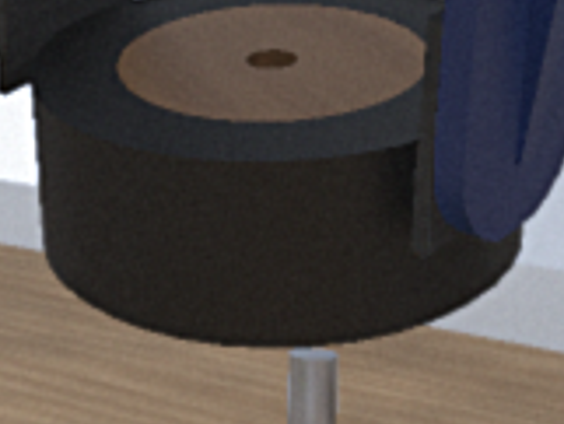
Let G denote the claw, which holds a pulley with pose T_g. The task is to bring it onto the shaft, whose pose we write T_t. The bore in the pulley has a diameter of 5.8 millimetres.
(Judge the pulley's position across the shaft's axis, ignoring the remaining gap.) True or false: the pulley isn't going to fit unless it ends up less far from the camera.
True
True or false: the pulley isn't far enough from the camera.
False
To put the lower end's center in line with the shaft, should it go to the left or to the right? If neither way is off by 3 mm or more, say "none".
Right
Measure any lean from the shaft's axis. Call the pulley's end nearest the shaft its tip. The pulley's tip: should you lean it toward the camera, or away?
toward
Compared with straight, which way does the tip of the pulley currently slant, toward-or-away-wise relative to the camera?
Away from the camera
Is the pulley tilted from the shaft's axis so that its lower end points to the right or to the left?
Right
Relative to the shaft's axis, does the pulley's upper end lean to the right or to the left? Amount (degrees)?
Left, 3°
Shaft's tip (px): (313, 353)
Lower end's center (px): (279, 234)
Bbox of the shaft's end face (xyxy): [288, 348, 338, 359]
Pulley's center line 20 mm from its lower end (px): (272, 74)
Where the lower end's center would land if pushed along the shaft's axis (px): (276, 337)
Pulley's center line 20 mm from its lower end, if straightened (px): (282, 62)
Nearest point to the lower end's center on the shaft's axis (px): (315, 247)
